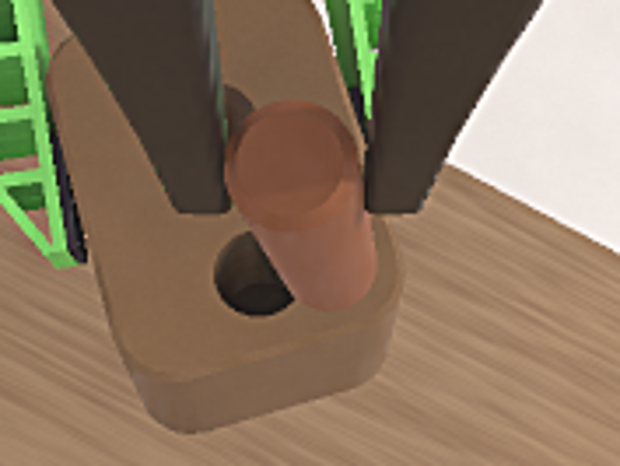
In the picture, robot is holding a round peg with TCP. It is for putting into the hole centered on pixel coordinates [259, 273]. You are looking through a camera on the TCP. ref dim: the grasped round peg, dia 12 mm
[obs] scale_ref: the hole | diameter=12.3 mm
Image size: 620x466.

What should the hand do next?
Tilt the round peg's tail end 5 degrees right and 8 degrees to the far side, pivoting on its tip. Shift the round peg 9 mm left and 3 mm to the far side. Then guide it straight in.
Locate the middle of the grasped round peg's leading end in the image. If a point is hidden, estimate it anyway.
(329, 265)
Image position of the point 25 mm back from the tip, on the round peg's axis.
(315, 229)
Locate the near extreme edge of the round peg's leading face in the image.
(330, 302)
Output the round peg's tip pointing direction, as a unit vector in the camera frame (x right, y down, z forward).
[0.08, 0.18, 0.98]
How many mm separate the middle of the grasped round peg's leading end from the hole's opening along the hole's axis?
13 mm
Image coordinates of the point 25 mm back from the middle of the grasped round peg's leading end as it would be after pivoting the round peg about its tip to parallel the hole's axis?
(334, 196)
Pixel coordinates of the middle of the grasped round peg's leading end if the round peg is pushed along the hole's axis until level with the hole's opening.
(327, 293)
